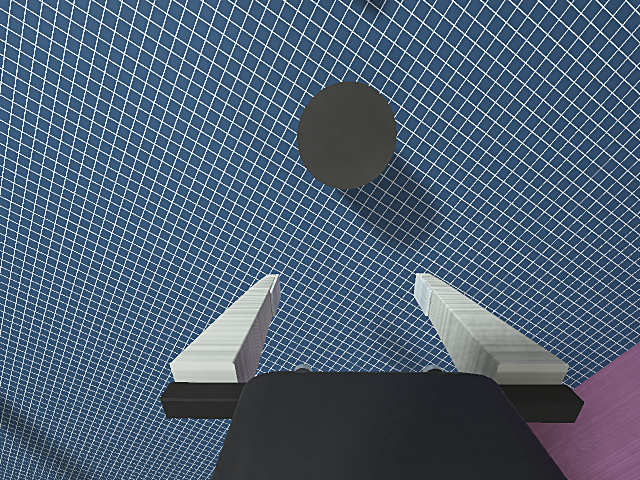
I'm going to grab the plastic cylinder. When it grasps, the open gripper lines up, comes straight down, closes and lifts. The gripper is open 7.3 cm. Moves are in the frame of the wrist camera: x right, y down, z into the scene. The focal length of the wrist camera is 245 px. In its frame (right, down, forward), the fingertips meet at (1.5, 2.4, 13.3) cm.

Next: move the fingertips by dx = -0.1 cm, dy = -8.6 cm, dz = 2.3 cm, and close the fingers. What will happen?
It's held firmly, and lifts cleanly.
